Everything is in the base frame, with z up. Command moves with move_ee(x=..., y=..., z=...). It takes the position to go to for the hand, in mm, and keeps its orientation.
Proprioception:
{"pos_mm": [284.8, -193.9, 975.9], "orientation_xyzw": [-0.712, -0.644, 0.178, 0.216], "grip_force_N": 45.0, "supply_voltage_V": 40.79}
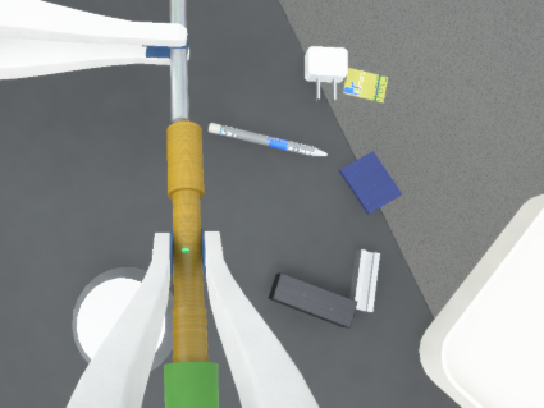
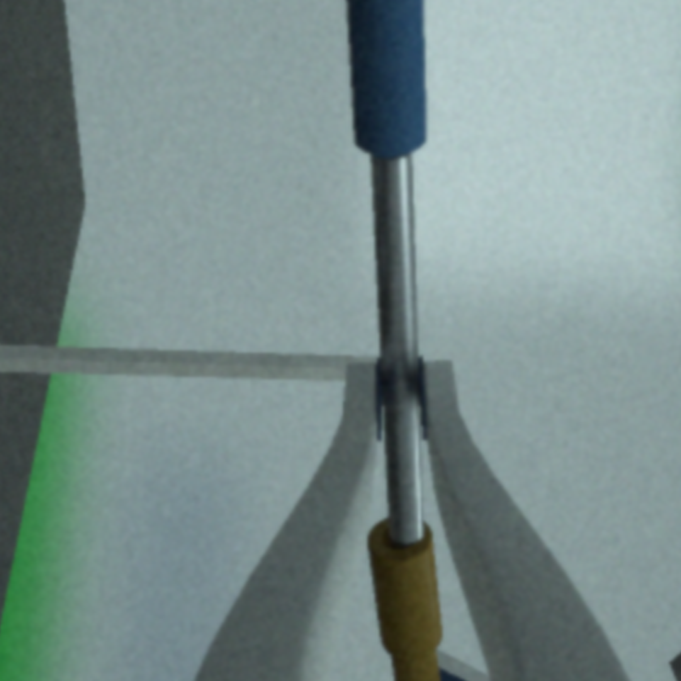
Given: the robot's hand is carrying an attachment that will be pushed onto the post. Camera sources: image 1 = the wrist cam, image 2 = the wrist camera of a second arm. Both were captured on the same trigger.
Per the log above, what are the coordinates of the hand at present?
[284.8, -193.9, 975.9]
